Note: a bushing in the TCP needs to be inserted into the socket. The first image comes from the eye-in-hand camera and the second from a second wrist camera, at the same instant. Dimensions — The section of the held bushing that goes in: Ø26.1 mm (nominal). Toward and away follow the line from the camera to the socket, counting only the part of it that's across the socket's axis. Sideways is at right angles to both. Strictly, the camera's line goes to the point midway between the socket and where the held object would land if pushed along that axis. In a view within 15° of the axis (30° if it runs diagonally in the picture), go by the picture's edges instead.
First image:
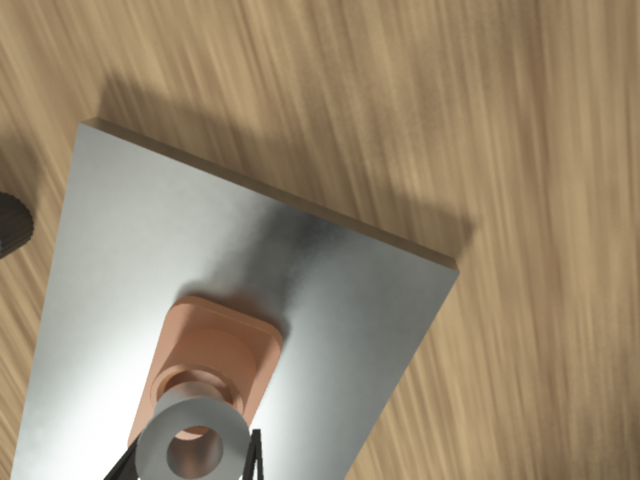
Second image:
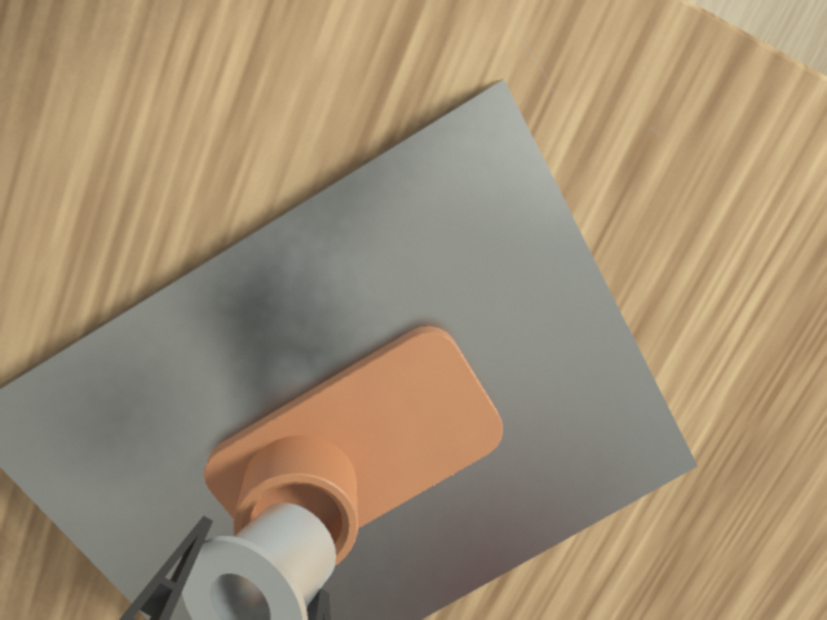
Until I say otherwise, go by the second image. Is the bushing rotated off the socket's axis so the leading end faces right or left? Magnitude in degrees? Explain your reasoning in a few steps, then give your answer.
Leading end at (294, 544)
20 mm back along its center line: (252, 590)
If it were straight, that would be at (288, 596)
The difference has a component of 36.6 px left
At about 4.05 px/mm, that's 36.6 / 4.05 = 9.0 mm
Its tail end leans asin(9.0 / 20) = 27° that way, so its leading end points right
So: Right, 27°
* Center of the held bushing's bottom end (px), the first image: (190, 416)
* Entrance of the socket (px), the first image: (196, 402)
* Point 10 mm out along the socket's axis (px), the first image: (188, 421)
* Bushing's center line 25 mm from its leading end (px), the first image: (195, 451)
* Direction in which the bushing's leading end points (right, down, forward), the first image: [-0.30, -0.11, 0.95]
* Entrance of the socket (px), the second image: (296, 528)
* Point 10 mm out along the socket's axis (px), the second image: (293, 550)
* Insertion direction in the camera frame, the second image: [-0.11, -0.30, 0.95]
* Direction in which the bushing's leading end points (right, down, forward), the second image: [0.35, -0.25, 0.90]
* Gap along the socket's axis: 7.3 mm
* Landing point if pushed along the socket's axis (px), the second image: (295, 528)
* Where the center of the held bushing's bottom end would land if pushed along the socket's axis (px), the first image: (196, 402)
